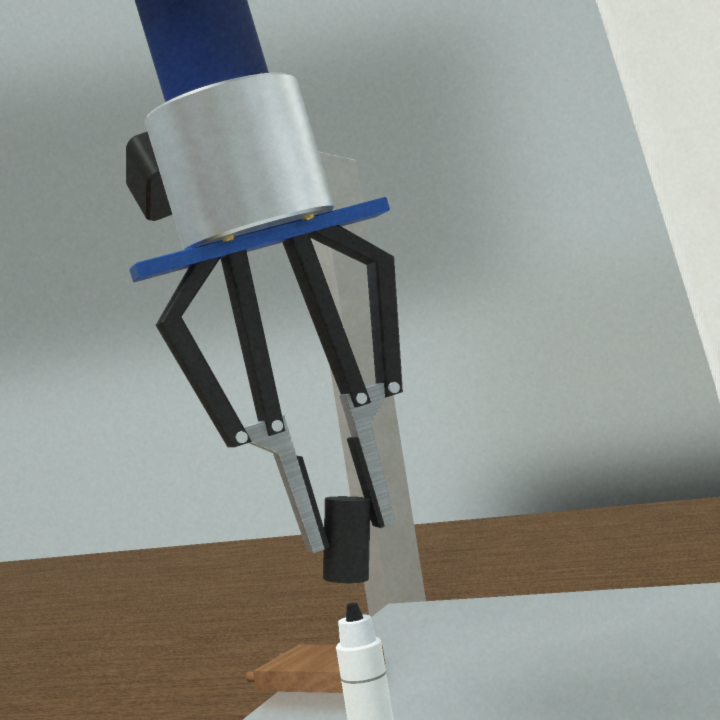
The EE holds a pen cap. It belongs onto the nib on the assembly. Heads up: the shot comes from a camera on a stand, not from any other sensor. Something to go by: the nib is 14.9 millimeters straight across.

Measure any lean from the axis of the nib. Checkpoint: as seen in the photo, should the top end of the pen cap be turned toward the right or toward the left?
left
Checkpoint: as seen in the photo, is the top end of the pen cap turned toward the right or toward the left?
right
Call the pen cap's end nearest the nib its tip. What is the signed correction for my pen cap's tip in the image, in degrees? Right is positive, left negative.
11°
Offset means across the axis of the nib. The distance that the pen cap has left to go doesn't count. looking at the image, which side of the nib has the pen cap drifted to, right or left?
left
